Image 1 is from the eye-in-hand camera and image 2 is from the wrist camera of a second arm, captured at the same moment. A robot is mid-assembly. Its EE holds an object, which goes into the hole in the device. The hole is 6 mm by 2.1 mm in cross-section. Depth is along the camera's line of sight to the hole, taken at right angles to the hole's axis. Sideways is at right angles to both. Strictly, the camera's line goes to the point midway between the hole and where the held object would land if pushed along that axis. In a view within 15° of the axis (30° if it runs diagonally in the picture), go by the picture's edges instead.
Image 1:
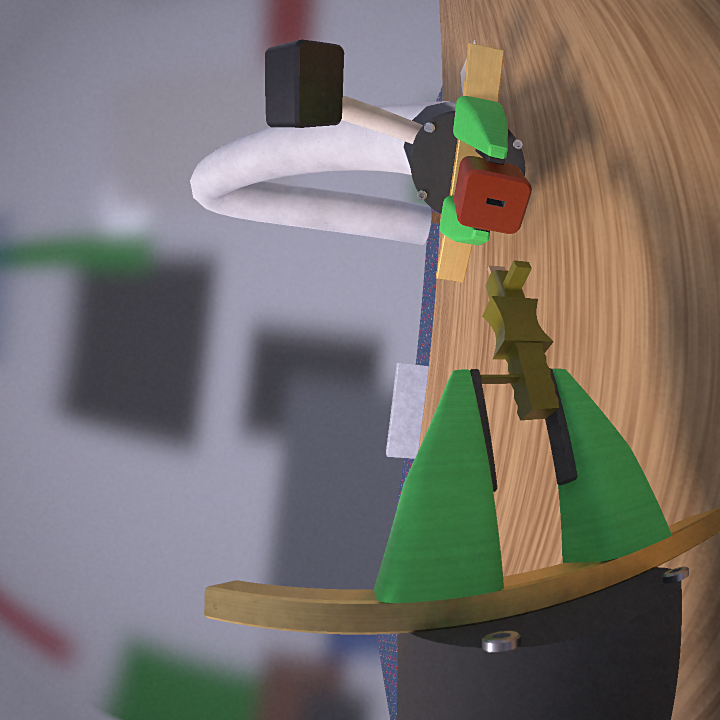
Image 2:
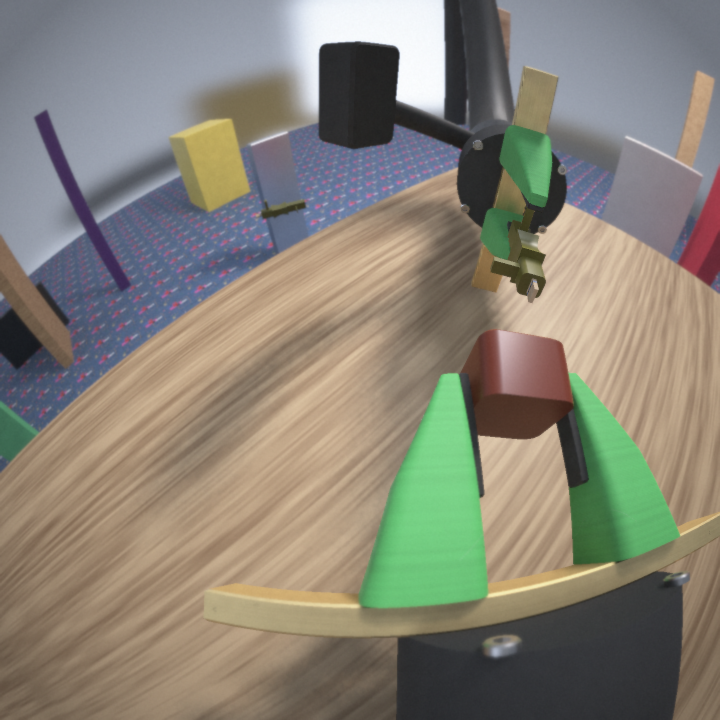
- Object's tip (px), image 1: [496, 267]
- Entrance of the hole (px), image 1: [495, 202]
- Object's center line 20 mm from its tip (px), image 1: [514, 322]
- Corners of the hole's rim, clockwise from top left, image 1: [487, 198], [505, 201], [503, 207], [486, 203]
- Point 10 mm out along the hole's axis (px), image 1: [501, 216]
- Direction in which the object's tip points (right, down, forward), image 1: [0.00, -0.85, 0.52]
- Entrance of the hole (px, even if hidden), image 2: [506, 358]
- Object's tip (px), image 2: [533, 296]
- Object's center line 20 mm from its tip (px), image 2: [525, 261]
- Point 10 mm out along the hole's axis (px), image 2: [503, 326]
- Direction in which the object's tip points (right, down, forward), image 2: [-0.27, 0.72, -0.64]
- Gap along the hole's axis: 0.0225 m
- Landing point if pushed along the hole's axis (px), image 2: [546, 362]
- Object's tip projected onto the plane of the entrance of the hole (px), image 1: [485, 229]

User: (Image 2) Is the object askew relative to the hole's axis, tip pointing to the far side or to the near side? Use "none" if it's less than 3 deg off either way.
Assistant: Near side

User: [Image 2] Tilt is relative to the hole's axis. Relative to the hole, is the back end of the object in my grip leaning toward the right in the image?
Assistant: Yes

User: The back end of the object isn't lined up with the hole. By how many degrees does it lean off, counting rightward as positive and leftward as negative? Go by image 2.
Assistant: +2°

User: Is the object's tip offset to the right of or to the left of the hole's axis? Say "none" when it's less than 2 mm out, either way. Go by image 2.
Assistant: Right

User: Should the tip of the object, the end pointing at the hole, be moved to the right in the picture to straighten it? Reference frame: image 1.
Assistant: Yes

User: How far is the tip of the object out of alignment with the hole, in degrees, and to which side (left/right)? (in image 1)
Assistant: 4 degrees, left

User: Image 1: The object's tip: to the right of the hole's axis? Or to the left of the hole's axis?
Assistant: Left
